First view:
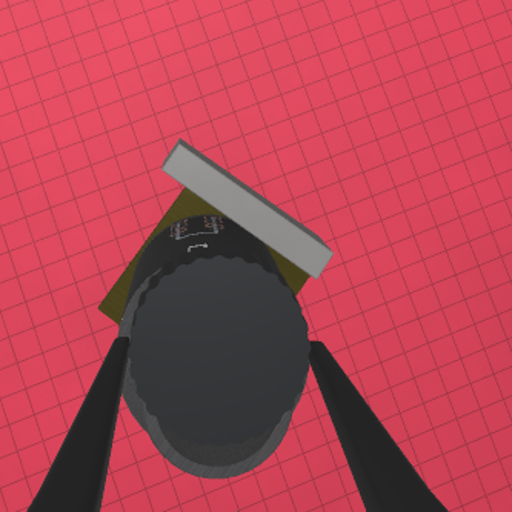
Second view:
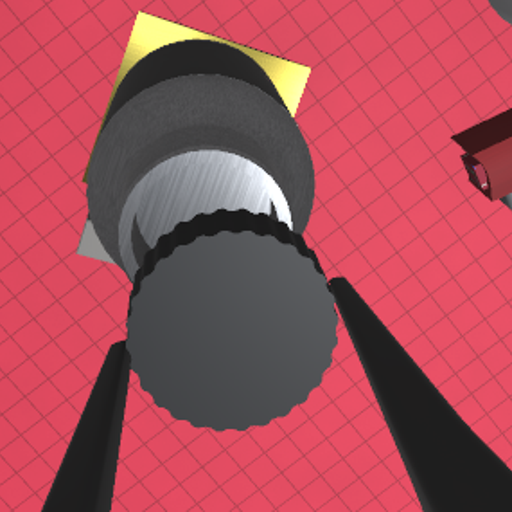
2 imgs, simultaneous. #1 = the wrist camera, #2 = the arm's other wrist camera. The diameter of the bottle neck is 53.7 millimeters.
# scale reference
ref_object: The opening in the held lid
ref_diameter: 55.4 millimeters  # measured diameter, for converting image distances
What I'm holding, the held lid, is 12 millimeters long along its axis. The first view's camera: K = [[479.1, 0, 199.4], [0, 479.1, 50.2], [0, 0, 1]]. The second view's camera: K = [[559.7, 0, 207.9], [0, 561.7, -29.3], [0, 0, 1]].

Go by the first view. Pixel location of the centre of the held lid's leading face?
(217, 331)
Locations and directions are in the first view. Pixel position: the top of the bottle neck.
(218, 399)
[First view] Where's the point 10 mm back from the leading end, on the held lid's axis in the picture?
(219, 346)
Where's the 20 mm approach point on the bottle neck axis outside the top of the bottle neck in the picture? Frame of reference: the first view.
(222, 442)
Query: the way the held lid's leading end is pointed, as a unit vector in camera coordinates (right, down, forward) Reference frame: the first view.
[-0.03, 0.07, 1.00]
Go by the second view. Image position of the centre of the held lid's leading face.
(229, 303)
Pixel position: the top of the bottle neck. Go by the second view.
(205, 234)
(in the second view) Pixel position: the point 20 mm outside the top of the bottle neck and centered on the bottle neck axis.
(209, 277)
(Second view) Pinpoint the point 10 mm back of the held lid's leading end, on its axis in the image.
(232, 327)
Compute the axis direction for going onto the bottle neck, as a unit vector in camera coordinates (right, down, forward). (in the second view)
[-0.05, -0.09, 0.99]
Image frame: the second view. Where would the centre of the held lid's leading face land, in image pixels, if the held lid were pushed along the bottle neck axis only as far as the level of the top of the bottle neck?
(229, 303)
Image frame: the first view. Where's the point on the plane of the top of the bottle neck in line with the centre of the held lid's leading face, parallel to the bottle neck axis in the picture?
(217, 331)
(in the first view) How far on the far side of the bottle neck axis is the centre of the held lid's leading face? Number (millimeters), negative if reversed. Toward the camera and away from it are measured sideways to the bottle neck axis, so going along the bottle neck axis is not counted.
-23
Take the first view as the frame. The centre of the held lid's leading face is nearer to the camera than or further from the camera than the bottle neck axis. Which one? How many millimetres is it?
Nearer, 23 mm
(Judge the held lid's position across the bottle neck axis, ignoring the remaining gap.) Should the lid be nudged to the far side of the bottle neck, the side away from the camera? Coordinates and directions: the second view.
No
